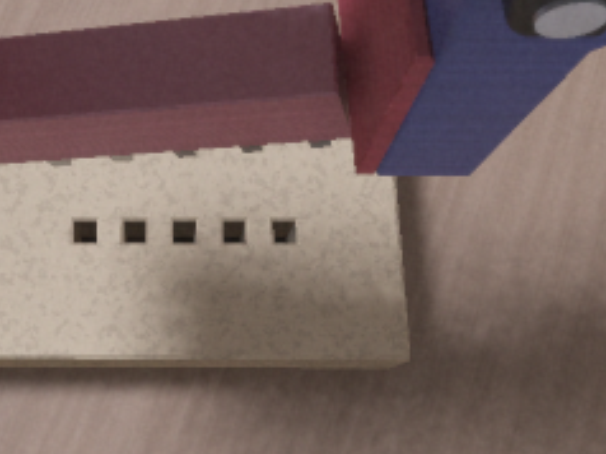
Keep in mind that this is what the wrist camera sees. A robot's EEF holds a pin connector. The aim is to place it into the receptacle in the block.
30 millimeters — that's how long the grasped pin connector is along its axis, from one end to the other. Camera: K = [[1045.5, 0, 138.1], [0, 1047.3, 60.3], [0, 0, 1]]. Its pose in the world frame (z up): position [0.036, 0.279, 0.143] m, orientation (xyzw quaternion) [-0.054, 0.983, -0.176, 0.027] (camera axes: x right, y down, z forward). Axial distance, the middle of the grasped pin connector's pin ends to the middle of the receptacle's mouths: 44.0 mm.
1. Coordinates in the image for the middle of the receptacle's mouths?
(184,231)
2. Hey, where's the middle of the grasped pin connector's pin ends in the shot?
(187,147)
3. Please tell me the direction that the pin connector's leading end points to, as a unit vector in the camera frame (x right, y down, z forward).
[0.27, 0.33, 0.91]
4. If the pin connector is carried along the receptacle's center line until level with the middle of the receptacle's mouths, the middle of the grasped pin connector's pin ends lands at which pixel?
(184,222)
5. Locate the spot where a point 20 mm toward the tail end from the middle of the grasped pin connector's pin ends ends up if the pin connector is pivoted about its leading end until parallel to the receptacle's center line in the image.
(189,94)
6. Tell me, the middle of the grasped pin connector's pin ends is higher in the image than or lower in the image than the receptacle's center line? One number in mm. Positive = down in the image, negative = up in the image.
-1
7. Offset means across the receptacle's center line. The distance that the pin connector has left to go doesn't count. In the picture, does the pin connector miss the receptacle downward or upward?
It misses upward in the picture.
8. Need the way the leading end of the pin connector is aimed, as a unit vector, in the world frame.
[-0.23, -0.04, -0.97]
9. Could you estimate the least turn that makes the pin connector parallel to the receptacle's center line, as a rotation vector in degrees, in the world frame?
[2, -13, 0]
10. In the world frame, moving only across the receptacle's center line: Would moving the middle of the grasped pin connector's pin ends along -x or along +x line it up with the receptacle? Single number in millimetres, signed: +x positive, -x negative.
0
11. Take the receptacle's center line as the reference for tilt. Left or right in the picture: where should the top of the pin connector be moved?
Right
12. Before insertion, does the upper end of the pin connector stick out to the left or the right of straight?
left
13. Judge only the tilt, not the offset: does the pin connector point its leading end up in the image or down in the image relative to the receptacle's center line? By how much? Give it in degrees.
0.6 degrees up
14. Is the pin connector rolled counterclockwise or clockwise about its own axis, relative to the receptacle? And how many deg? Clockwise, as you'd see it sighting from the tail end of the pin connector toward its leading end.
0.4 degrees counterclockwise
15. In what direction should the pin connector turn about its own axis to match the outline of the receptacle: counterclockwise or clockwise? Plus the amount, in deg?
0.4 degrees clockwise
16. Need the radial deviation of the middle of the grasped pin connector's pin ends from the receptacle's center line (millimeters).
1
